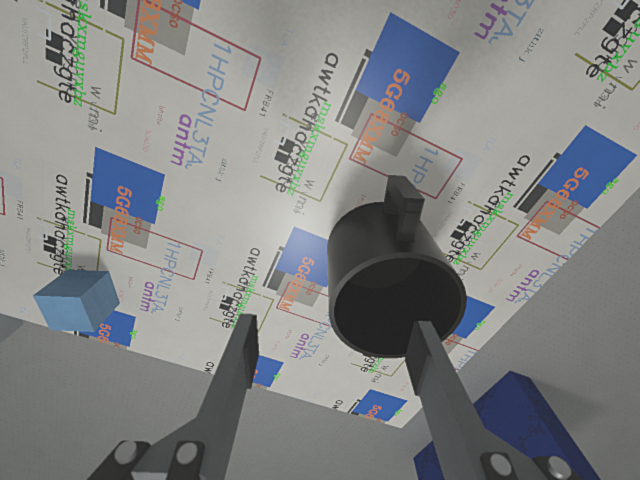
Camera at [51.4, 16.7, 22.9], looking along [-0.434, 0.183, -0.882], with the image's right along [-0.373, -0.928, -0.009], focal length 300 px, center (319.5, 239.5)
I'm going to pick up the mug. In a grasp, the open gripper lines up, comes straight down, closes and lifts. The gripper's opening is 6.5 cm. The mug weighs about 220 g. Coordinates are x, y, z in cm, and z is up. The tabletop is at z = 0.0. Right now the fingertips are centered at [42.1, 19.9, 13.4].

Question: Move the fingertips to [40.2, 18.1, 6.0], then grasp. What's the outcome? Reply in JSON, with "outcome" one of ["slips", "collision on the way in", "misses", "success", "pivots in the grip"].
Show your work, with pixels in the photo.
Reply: Open fingertips: [316, 263] and [414, 267]
Their height above the table: 6.0 cm
Way in: clear.
The fingers overlap it by 2.0 cm from their tips.
Width at the pads: 1.9 cm
Once gripped, the pads press on it about 5° from head-on.
Weight: about 220 g
Center of mass: [384, 263], 3.8 cm horizontally from the middle of where it's gripped
The pads can hold that.
Answer: {"outcome": "success"}
